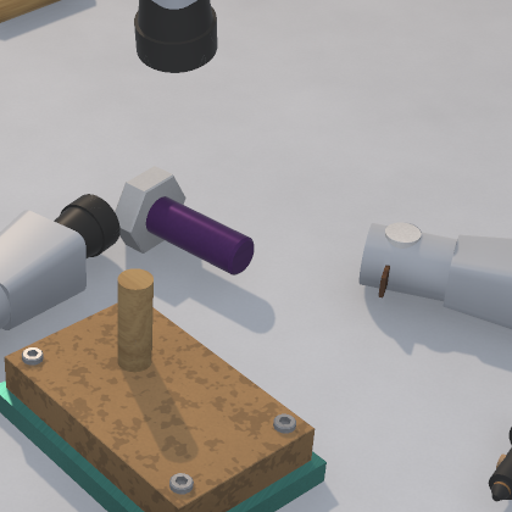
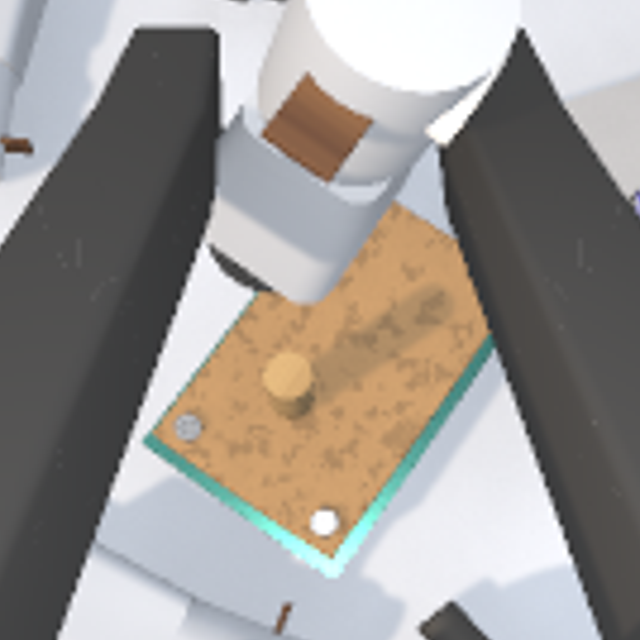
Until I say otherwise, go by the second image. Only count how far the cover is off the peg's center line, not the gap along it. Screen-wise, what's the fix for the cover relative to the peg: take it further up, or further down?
Take it further down on the screen.
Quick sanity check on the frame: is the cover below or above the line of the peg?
Above
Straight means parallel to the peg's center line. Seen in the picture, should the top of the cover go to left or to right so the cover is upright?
left
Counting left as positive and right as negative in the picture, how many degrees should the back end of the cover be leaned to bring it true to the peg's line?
12°
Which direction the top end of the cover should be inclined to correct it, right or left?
It should be inclined to the left.
